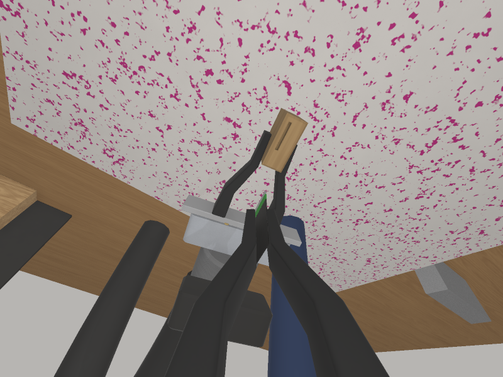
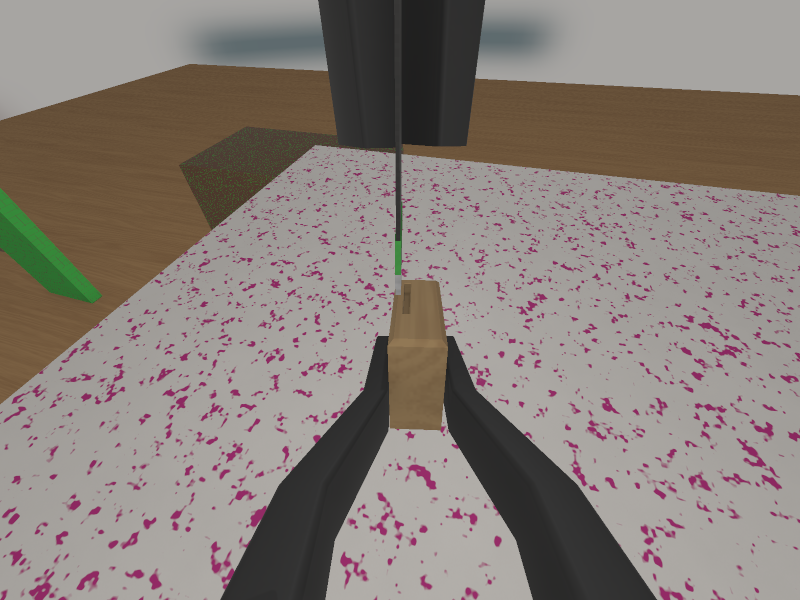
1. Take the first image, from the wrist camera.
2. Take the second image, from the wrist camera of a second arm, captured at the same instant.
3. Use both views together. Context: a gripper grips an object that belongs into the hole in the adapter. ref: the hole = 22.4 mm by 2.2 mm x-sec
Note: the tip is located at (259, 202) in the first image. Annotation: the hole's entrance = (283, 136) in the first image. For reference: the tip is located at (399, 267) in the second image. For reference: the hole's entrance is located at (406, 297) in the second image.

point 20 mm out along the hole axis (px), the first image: (287, 143)
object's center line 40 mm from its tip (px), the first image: (259, 245)
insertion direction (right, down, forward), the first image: [0.00, -0.45, 0.89]
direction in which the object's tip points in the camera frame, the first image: [0.02, -0.51, 0.86]
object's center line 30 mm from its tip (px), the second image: (398, 88)
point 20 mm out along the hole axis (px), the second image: (407, 244)
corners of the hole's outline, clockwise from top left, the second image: (404, 283), (410, 283), (409, 313), (402, 313)
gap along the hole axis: 3.03 cm
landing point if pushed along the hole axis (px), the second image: (399, 381)
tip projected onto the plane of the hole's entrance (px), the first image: (258, 183)
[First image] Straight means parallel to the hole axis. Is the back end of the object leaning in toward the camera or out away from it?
away
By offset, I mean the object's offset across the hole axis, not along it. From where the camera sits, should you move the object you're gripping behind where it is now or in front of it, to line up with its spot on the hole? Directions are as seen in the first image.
In front
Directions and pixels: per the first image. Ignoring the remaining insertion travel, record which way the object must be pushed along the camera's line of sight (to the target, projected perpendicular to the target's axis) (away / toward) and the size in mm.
Toward, 33.4 mm
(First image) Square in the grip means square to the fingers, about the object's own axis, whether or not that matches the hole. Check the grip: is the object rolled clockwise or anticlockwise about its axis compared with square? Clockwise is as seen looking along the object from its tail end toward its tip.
clockwise
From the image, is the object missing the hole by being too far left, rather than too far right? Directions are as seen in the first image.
Yes
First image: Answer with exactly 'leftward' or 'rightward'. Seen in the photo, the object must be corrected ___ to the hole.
rightward
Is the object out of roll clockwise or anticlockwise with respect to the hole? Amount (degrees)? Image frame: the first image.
anticlockwise, 2°
